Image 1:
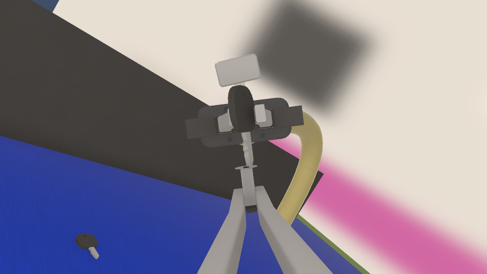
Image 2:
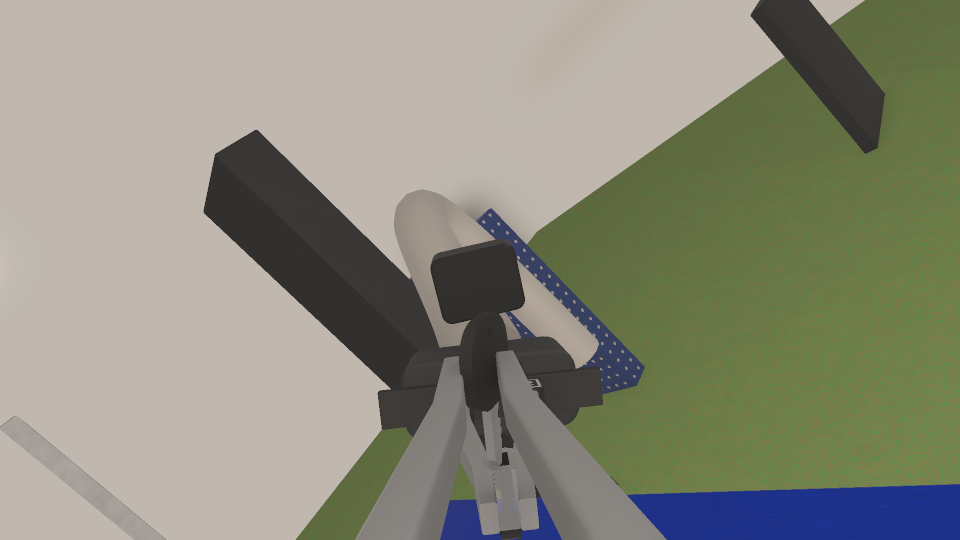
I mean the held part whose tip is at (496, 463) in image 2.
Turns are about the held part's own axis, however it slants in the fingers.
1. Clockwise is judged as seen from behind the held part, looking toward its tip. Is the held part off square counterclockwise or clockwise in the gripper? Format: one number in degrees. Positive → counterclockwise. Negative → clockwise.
-26

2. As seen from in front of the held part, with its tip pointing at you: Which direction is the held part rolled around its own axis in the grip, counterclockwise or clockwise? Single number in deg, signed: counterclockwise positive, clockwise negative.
26
